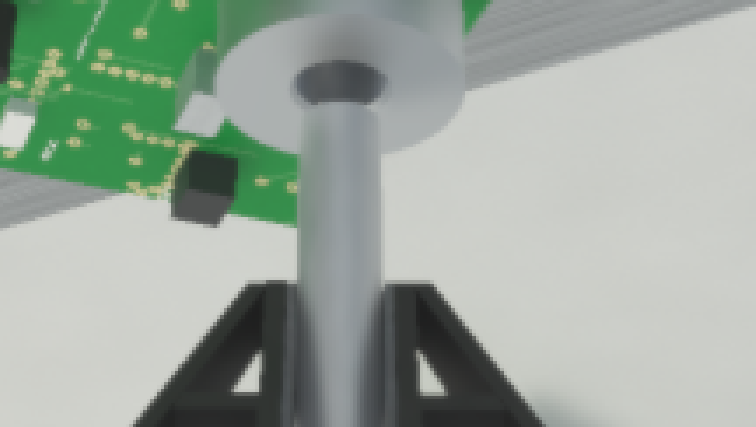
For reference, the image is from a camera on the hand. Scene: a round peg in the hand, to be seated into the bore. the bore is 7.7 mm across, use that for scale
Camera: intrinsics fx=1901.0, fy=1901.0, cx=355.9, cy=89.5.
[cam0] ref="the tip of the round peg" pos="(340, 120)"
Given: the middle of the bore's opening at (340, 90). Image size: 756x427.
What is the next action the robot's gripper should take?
It's lined up and straight, so slide it straight in.
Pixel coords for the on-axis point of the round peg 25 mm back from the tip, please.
(339, 385)
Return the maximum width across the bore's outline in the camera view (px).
89 px
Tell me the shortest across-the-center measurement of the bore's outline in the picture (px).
51 px
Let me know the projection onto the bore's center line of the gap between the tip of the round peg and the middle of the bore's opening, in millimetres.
3.3 mm
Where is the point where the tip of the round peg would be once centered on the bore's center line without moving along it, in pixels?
(340, 121)
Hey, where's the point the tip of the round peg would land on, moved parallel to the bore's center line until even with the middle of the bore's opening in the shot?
(340, 88)
